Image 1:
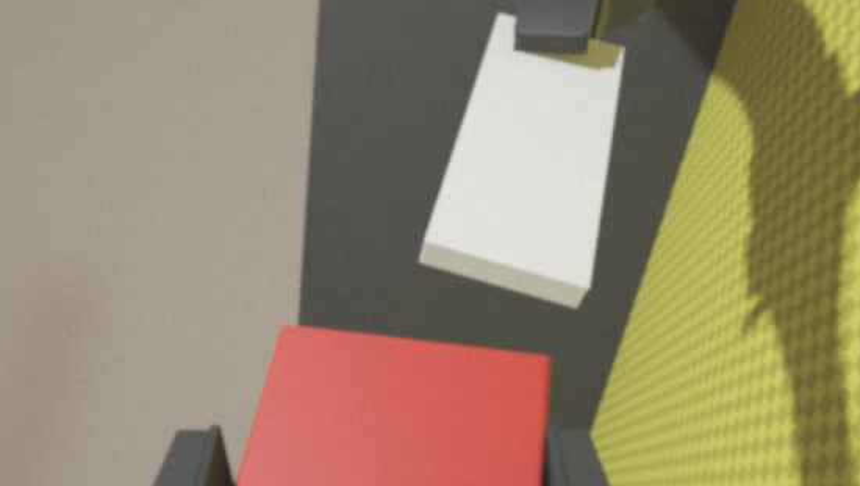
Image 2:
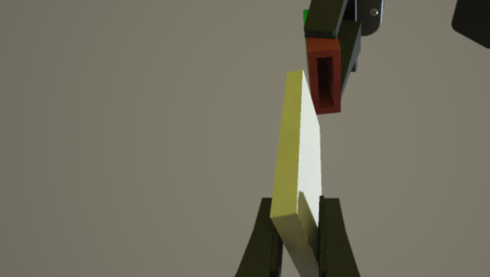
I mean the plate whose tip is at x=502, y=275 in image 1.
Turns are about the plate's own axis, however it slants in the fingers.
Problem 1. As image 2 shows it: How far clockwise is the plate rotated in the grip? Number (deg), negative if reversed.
-14
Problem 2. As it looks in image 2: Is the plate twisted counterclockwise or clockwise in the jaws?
counterclockwise
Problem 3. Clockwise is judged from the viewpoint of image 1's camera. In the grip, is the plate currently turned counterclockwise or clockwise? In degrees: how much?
clockwise, 14 degrees
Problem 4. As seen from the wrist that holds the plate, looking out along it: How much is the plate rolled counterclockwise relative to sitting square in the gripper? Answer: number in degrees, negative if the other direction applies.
+14
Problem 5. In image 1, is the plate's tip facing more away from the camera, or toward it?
toward
